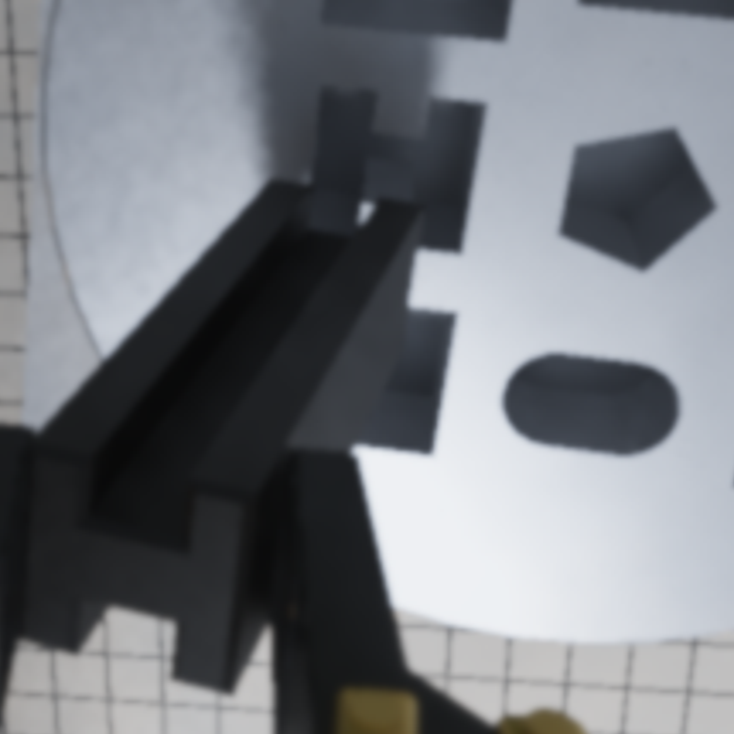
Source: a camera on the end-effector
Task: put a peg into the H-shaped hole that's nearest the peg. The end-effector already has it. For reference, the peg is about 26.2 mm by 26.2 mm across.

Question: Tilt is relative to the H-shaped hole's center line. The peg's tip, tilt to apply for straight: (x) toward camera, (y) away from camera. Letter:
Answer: x
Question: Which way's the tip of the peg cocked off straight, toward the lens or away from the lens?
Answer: Away
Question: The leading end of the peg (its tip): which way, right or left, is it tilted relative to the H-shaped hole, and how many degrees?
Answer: Right, 10°
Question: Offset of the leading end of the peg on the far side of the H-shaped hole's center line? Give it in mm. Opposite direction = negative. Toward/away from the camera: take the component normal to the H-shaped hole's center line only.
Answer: 11
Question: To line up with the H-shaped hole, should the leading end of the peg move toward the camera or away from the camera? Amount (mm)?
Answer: 11 mm toward
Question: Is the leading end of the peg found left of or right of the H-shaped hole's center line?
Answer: Left
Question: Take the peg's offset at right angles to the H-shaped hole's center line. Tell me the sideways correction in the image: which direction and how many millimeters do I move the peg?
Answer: Right, 8 mm
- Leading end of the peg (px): (338,262)
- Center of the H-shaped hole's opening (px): (393,171)
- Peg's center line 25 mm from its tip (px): (304,312)
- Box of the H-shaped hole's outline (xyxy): [303, 86, 486, 254]
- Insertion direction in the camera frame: [0.16, -0.41, 0.90]
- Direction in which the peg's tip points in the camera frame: [0.33, -0.35, 0.88]
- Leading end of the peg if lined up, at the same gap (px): (391,202)
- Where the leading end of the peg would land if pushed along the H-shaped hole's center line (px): (342,229)
